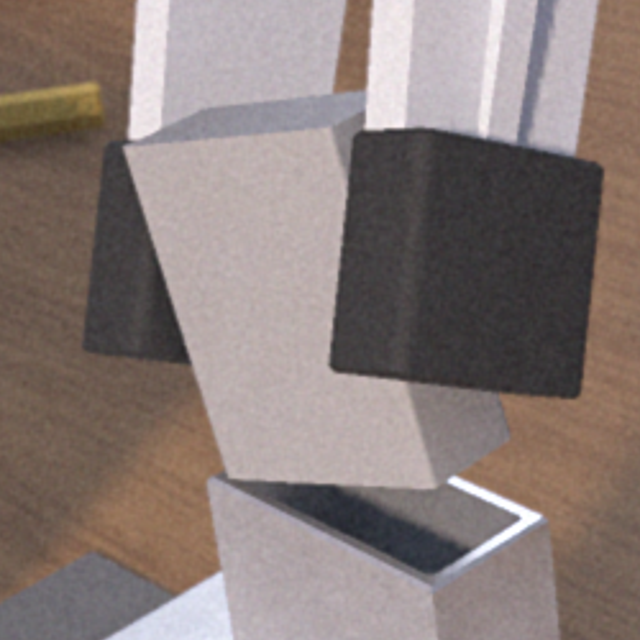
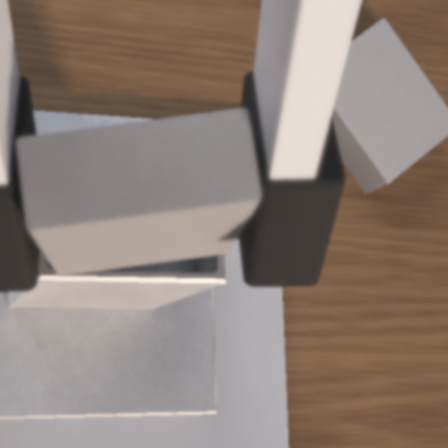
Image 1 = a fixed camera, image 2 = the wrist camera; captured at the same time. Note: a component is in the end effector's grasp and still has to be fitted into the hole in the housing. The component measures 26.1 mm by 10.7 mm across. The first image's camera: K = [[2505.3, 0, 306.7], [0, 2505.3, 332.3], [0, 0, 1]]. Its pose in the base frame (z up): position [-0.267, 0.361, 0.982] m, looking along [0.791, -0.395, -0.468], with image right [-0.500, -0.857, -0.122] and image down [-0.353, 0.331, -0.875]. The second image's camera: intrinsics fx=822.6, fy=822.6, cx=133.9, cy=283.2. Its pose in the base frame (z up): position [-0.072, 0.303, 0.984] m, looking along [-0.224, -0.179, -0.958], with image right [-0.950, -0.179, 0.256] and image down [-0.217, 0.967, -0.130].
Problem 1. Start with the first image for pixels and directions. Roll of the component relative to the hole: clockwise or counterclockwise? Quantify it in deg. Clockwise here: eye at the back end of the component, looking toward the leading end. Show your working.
Across its leading end, its midline runs from (325, 484) to (405, 434)
Matched to the hole, that would run from (321, 483) to (409, 434)
So it's rolled about 6° counterclockwise
So: Counterclockwise, 6°
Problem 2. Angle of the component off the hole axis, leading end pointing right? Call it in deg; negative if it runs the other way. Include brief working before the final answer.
Leading end at (366, 458)
30 mm back along its center line: (269, 137)
If it were straight, that would be at (325, 149)
The difference has a component of 55.4 px left
At about 11.91 px/mm, that's 55.4 / 11.91 = 4.7 mm
Its back end leans asin(4.7 / 30) = 9° that way, so its leading end points right
So: 9
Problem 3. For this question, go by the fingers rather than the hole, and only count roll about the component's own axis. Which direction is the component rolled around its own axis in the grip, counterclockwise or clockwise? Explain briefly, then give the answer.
Across its leading end, its midline runs from (325, 484) to (405, 434)
Square in the fingers, that would run from (321, 483) to (409, 434)
So it's rolled about 7° counterclockwise
So: Counterclockwise
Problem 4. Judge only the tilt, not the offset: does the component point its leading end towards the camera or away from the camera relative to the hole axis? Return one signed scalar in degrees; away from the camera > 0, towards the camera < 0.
-13
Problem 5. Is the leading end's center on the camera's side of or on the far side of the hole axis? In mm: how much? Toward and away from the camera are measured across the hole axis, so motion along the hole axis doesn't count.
Far side, 0.3 mm
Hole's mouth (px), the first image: (372, 496)
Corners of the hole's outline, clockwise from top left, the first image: (226, 475), (319, 423), (526, 517), (431, 577)
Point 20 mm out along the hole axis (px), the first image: (346, 297)
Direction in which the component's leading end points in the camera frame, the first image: [0.28, 0.92, 0.26]
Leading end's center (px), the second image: (139, 229)
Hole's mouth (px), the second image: (134, 234)
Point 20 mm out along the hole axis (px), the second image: (174, 206)
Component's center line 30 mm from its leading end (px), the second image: (138, 173)
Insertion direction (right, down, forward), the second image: [-0.26, 0.13, 0.96]
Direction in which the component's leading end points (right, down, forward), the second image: [0.01, 0.15, 0.99]
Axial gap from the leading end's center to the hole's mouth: 3.8 mm
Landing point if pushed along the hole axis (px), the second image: (132, 234)
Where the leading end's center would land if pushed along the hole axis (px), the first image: (370, 494)
